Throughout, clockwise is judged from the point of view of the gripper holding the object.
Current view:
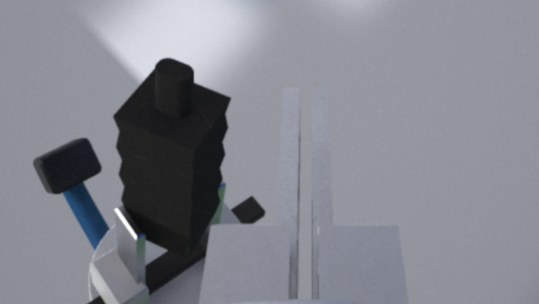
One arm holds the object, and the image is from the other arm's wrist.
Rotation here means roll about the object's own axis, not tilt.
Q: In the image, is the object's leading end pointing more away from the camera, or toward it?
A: toward
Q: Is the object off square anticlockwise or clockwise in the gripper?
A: clockwise
